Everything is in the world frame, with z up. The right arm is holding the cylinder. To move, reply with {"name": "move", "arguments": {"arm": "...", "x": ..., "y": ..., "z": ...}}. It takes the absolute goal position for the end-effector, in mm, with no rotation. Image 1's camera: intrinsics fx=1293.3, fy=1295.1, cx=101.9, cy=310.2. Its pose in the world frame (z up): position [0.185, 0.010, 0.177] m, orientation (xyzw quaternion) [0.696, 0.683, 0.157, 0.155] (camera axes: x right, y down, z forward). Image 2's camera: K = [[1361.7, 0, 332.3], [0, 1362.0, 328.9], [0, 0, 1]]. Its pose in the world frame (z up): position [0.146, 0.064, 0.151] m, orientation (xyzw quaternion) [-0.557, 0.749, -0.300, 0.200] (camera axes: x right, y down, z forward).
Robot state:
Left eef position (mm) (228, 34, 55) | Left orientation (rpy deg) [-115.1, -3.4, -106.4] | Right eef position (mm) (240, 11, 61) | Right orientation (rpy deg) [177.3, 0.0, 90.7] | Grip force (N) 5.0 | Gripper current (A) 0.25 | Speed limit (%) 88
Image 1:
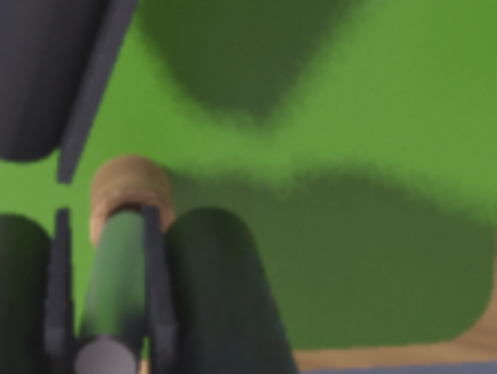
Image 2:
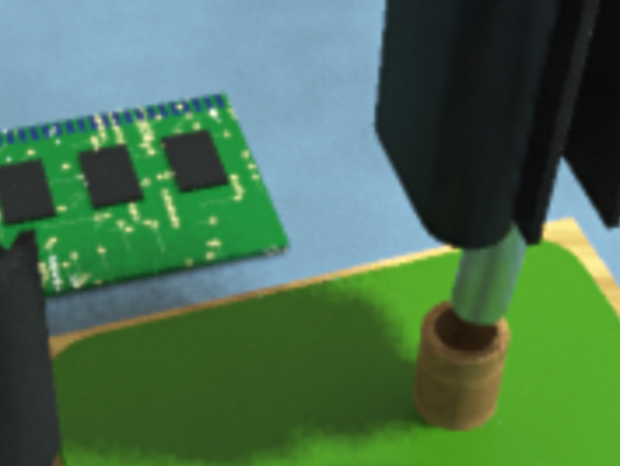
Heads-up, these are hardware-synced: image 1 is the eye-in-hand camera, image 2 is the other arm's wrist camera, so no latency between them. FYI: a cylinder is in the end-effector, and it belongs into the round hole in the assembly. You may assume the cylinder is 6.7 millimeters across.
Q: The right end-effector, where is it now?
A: (240, 11, 61)
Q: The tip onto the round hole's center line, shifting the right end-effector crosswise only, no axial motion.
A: {"name": "move", "arguments": {"arm": "right", "x": 241, "y": 12, "z": 61}}
